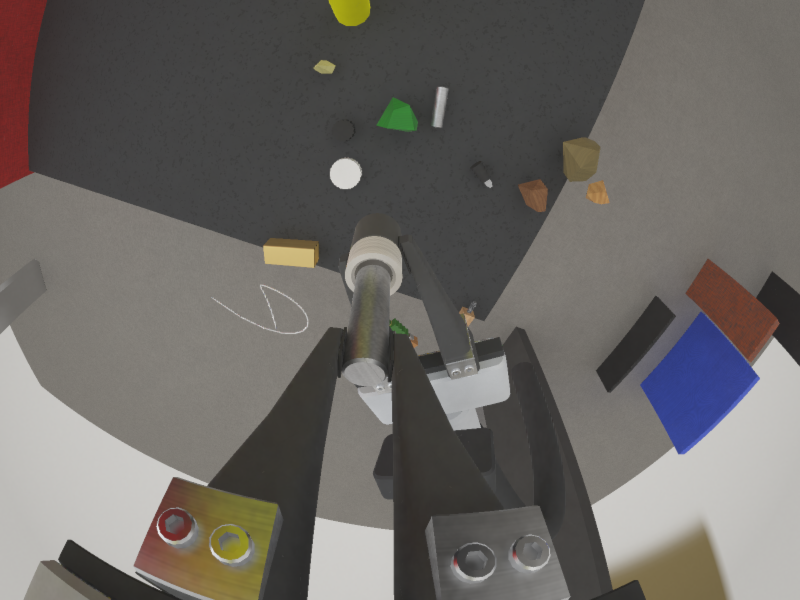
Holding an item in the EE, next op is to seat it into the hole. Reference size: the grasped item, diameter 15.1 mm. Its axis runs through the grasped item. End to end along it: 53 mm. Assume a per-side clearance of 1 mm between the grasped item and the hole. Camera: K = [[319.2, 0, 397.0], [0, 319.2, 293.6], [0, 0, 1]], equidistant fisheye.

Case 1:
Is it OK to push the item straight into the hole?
Yes. It's lined up and straight, so guide it straight in.
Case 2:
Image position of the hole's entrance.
(373, 277)
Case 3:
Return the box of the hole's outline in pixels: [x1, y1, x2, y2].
[354, 261, 392, 292]
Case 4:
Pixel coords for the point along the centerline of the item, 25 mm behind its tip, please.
(369, 316)
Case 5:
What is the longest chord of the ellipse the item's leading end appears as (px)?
30
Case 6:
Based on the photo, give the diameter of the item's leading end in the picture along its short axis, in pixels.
24
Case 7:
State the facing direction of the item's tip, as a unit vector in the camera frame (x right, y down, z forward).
[0.00, -0.63, 0.78]
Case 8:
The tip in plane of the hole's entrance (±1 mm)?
yes
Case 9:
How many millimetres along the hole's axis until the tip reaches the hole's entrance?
0.2 mm
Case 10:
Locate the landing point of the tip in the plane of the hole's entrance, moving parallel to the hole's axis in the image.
(373, 277)
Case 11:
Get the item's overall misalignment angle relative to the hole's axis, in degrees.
0.0
